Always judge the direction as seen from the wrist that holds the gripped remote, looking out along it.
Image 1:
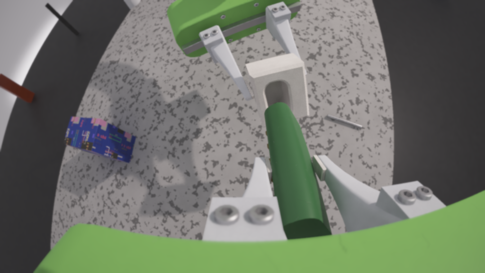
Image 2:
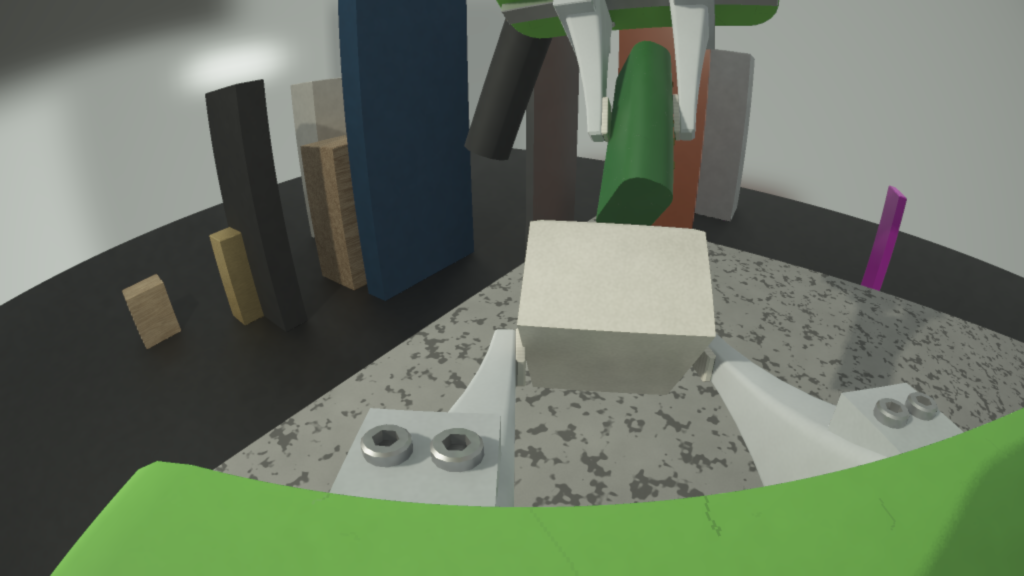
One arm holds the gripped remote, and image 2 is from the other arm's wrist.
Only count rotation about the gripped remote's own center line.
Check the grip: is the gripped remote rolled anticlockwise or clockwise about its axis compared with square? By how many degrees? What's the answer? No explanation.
anticlockwise, 32 deg
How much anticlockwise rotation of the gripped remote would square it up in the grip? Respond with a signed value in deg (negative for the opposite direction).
-32
